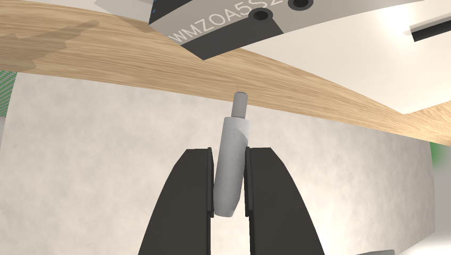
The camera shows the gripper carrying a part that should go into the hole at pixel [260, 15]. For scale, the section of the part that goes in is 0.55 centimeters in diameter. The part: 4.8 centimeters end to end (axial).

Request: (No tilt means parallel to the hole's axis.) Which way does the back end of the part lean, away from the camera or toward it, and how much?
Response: Away from the camera, 5.5 degrees.

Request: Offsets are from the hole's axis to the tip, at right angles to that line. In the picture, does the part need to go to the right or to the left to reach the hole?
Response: It needs to go to the right.

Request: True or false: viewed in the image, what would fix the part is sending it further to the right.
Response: True

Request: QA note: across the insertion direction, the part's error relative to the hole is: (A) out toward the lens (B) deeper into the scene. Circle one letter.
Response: B

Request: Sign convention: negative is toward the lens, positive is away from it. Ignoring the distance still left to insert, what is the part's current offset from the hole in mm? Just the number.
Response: 11.6

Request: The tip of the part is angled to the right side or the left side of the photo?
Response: It is angled to the right side.
